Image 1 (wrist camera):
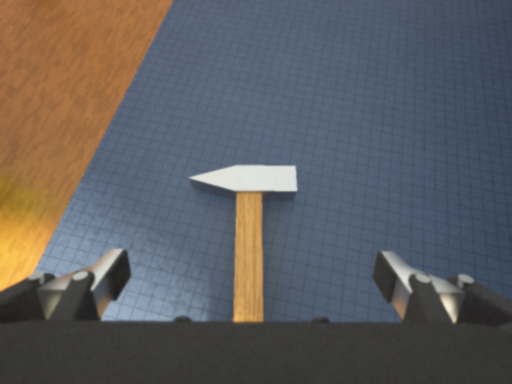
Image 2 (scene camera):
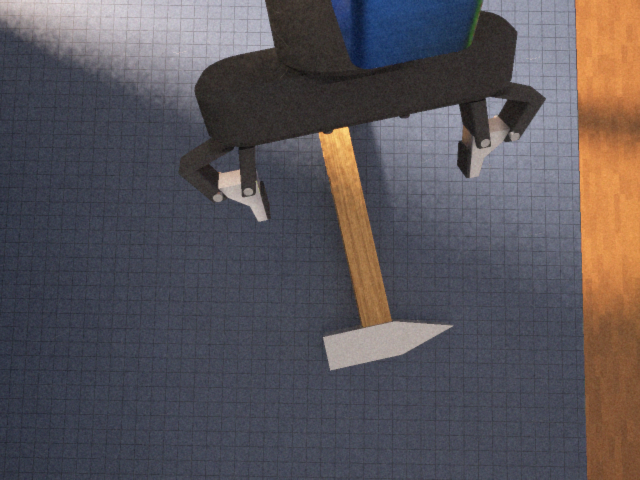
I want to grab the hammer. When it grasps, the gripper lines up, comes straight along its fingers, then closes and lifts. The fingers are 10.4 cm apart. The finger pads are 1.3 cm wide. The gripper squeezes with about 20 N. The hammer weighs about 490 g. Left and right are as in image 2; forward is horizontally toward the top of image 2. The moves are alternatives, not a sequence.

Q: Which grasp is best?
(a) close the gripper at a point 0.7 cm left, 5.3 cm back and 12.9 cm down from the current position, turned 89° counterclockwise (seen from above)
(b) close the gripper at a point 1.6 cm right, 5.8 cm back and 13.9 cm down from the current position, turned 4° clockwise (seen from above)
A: (b)

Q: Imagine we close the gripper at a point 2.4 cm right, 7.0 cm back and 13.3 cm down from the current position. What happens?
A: It's held firmly, and lifts cleanly.

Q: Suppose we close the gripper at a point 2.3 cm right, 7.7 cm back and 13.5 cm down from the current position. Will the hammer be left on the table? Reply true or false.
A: false

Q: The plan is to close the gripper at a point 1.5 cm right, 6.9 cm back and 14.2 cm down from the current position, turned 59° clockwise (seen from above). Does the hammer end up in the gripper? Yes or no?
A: No

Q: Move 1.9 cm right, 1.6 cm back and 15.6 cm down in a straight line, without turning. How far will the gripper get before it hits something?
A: About 14.7 cm

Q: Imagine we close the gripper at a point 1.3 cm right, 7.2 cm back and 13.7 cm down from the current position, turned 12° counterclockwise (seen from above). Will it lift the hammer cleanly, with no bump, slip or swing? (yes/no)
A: yes

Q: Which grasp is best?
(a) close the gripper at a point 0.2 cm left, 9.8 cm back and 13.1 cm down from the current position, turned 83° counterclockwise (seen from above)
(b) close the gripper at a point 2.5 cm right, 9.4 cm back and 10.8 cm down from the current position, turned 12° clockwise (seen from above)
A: (a)

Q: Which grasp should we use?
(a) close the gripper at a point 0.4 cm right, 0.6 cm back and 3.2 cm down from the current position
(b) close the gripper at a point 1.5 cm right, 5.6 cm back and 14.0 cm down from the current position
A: (b)
